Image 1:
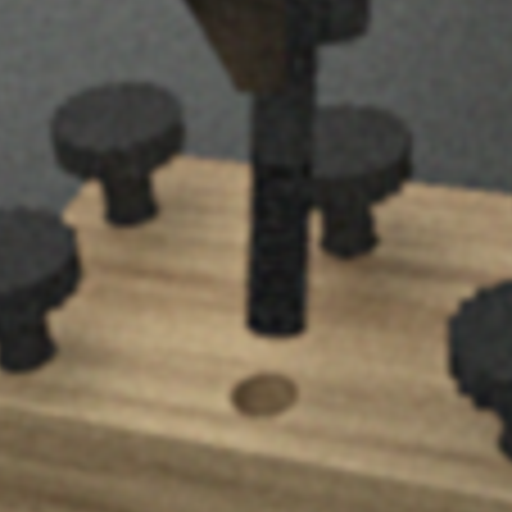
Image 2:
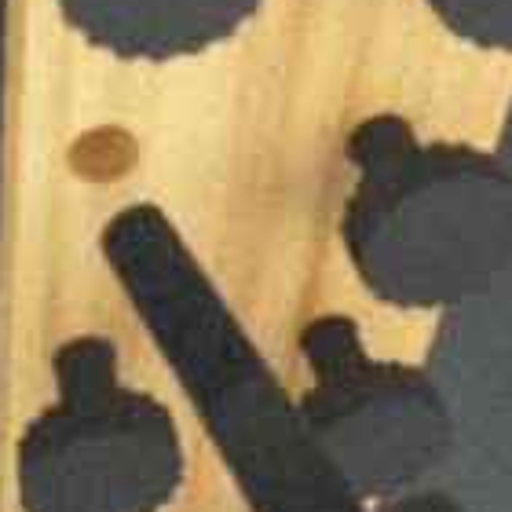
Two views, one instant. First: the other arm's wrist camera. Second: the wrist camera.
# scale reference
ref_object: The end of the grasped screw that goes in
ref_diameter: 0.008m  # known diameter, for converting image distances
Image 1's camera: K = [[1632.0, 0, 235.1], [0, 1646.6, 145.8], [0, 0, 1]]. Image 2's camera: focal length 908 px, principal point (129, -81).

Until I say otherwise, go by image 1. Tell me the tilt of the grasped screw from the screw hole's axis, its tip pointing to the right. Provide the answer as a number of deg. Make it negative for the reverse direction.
-8

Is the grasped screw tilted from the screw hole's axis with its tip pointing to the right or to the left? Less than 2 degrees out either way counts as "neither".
Left

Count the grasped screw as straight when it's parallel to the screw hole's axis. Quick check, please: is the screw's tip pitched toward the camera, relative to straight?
Yes

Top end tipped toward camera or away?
away

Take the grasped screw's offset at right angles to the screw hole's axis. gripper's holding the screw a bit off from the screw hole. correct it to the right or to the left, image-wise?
to the left

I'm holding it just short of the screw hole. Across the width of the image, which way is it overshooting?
To the right.

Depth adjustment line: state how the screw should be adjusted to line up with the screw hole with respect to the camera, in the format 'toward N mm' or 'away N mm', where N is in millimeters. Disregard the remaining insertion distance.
toward 0.7 mm

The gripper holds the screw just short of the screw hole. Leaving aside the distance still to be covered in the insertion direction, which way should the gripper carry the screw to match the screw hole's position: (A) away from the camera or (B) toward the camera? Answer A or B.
B
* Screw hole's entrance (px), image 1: (264, 395)
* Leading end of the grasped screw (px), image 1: (276, 328)
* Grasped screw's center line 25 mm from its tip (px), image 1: (282, 127)
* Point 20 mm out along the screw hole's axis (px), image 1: (247, 262)
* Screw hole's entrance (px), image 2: (103, 154)
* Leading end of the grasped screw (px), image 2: (131, 228)
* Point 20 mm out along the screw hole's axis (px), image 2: (136, 298)
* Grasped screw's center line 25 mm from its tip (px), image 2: (264, 440)
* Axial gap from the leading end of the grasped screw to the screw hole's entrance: 9.4 mm
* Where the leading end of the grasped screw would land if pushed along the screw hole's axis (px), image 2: (116, 167)
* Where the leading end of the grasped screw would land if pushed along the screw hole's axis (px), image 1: (283, 389)
